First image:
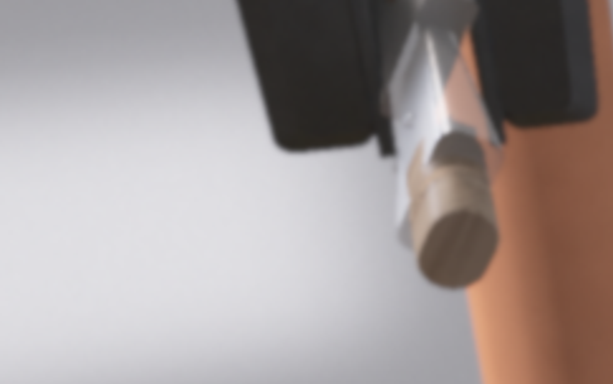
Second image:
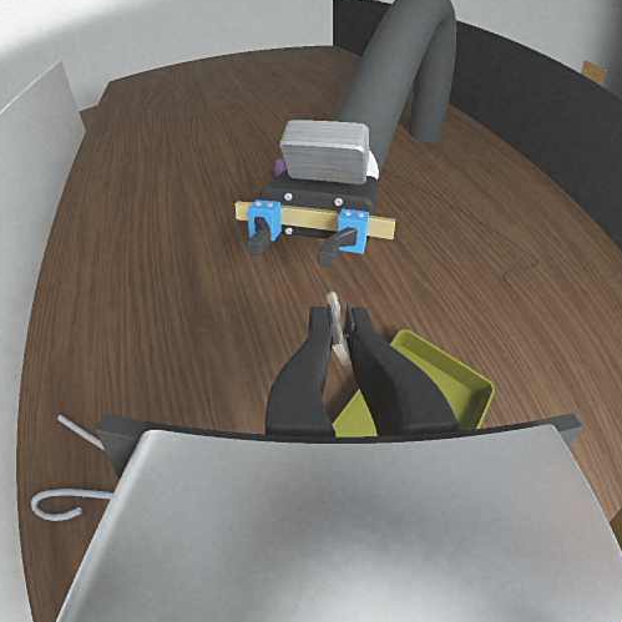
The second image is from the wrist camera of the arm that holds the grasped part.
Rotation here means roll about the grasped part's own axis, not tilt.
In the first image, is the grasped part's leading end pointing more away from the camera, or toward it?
Toward
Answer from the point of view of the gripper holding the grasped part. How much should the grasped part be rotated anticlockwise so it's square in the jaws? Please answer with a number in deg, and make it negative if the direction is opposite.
-29
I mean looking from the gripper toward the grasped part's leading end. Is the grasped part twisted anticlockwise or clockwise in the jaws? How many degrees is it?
Anticlockwise, 29°
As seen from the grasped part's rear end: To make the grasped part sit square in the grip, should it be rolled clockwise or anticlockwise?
Clockwise
